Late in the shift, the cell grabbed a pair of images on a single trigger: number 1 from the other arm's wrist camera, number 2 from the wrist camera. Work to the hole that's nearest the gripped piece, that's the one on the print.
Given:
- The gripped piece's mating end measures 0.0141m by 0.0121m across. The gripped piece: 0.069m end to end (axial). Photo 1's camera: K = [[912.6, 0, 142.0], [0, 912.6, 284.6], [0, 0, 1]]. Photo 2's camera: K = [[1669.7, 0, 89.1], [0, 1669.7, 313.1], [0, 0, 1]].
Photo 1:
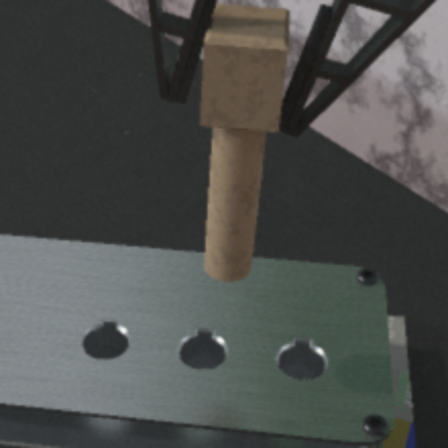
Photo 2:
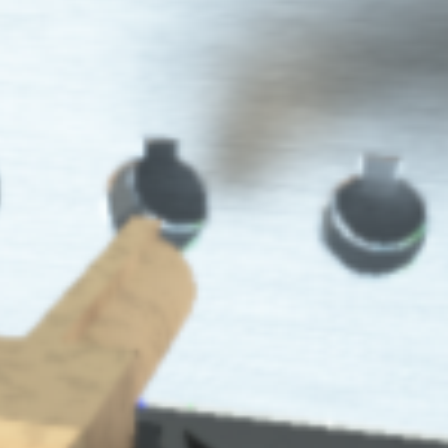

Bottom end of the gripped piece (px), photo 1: (227, 267)
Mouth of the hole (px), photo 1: (202, 351)
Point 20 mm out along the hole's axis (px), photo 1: (205, 301)
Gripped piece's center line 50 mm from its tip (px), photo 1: (242, 101)
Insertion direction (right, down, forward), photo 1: [0.01, 0.73, 0.69]
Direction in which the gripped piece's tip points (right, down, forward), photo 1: [0.00, 0.73, 0.69]
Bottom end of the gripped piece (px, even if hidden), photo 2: (143, 286)
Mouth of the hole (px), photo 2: (155, 206)
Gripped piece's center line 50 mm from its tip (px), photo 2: (29, 441)
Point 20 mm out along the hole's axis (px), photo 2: (123, 242)
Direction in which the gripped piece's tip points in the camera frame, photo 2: [0.22, -0.27, 0.94]
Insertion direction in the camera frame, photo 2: [0.23, -0.27, 0.93]
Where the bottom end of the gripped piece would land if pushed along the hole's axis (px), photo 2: (195, 219)
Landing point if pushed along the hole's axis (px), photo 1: (220, 356)
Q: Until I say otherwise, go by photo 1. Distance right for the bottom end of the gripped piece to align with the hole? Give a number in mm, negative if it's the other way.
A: -5.3
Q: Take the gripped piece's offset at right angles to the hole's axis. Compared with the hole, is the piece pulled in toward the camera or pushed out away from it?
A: Pulled in
